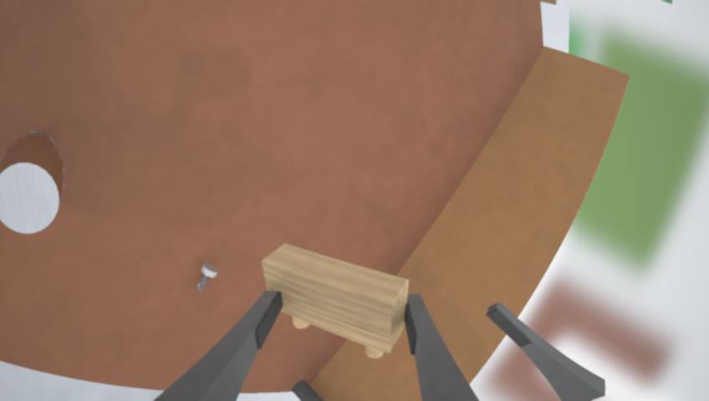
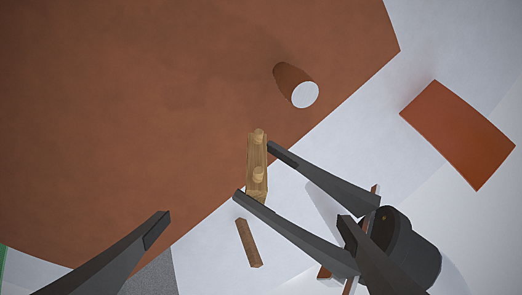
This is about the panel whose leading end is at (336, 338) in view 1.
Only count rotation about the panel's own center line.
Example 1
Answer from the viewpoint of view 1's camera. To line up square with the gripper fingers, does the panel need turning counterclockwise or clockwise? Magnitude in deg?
26° counterclockwise

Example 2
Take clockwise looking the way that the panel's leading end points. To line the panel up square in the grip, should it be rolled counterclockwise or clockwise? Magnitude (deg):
26° counterclockwise

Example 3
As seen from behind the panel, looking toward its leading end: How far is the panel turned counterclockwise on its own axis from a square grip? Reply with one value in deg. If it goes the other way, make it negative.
-26
